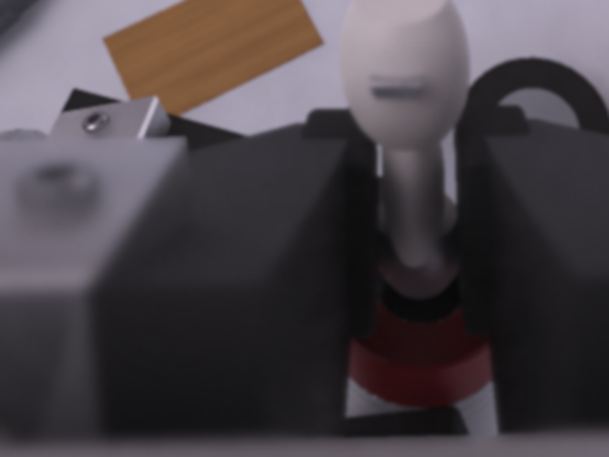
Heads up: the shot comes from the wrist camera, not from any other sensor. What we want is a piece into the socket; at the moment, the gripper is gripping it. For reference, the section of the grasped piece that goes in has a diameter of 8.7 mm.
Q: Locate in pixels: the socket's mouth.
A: (422, 285)

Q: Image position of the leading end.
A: (420, 274)

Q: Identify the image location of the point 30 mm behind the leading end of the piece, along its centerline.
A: (404, 57)

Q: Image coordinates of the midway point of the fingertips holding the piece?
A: (417, 184)

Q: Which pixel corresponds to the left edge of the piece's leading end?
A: (390, 275)

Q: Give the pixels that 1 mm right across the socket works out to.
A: 8.8

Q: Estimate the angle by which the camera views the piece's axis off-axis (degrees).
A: 42°

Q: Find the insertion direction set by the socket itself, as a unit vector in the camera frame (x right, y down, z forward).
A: [0.00, 0.80, 0.60]

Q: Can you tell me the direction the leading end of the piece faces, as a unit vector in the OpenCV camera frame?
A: [0.05, 0.82, 0.57]

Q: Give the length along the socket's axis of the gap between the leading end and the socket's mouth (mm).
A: 2.5 mm

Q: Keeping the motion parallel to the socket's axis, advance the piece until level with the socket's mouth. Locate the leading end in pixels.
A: (420, 289)

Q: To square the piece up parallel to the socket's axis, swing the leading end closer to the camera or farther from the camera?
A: Farther

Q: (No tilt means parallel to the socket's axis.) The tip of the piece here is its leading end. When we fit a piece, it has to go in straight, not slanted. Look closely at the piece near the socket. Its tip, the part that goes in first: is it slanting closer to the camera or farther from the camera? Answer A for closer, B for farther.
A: A

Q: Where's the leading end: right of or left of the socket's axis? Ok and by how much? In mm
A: Left, 0.2 mm

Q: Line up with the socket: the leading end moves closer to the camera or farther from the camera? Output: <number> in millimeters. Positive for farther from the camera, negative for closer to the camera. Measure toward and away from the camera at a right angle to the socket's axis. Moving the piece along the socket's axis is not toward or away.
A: 0.5

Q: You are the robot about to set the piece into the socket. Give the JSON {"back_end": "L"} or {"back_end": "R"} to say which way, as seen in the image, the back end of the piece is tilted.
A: {"back_end": "L"}

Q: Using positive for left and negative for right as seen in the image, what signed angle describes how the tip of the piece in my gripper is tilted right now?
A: -3°
